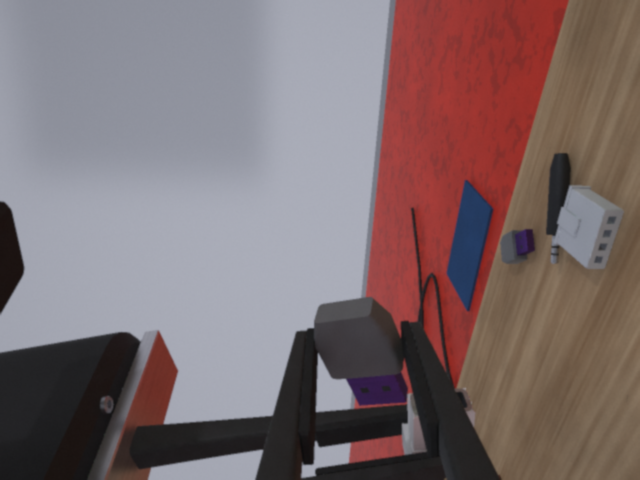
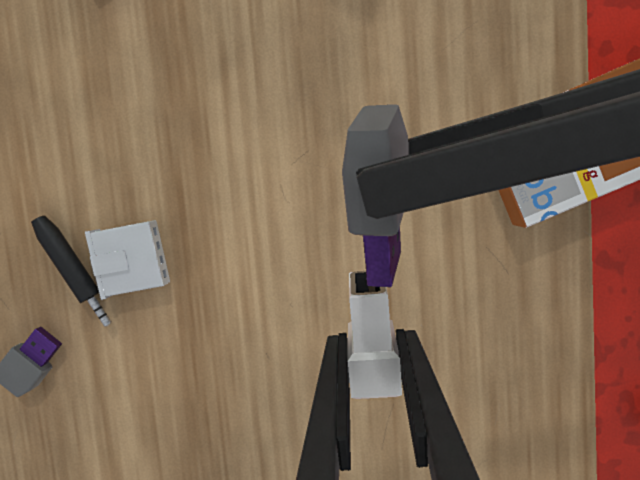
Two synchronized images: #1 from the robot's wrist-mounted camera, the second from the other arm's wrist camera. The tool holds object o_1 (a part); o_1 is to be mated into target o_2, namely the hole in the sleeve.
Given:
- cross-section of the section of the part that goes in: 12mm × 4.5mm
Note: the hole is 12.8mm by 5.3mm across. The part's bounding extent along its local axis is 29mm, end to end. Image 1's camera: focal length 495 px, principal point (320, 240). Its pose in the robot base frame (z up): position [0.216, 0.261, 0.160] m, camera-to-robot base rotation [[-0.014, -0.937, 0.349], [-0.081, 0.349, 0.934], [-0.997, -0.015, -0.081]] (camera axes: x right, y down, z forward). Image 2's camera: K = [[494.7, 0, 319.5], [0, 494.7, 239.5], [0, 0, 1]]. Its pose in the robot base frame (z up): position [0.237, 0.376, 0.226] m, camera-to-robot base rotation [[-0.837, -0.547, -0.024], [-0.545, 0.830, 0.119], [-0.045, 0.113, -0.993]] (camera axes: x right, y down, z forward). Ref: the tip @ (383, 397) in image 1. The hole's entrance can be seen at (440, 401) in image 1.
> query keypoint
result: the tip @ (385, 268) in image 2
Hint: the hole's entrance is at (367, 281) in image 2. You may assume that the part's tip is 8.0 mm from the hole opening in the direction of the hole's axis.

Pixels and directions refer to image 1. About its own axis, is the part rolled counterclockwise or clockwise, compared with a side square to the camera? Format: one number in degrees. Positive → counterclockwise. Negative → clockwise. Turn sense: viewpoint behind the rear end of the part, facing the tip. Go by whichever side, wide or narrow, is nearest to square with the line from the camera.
-26
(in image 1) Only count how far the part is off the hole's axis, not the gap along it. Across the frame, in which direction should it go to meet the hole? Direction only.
right
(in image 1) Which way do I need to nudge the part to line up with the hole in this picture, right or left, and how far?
Right, 14 mm
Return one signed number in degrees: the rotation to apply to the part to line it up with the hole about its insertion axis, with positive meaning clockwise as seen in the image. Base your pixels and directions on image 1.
-15
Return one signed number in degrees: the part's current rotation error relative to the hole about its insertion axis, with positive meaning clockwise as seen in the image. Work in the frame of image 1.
15
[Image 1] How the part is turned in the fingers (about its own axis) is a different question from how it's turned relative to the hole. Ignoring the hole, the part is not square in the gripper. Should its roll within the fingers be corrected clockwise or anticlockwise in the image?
Anticlockwise
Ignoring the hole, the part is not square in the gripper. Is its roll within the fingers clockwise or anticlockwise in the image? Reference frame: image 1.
Clockwise
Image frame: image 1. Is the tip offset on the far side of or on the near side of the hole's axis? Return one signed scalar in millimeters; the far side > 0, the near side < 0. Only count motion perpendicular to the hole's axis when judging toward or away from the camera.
-6
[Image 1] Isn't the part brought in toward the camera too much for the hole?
Yes
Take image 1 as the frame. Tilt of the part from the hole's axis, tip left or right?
Right
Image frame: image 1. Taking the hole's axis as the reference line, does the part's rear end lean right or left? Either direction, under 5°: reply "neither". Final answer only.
Left
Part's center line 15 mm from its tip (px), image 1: (364, 354)
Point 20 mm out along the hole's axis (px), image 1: (442, 344)
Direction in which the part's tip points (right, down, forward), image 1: [0.36, 0.80, 0.48]
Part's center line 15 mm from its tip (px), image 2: (380, 196)
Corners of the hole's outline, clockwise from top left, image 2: (354, 273), (377, 271), (380, 291), (355, 293)
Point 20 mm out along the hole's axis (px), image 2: (359, 193)
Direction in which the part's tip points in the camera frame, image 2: [0.12, 0.85, 0.50]
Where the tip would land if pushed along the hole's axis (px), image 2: (387, 307)
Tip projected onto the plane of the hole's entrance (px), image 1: (384, 418)
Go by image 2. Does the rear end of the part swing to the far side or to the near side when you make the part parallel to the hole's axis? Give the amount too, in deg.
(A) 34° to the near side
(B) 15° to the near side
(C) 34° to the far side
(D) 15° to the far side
D
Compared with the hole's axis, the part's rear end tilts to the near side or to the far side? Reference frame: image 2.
Near side
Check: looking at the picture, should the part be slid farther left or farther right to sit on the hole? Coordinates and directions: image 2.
Farther left
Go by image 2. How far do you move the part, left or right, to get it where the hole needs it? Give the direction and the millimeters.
4 mm left
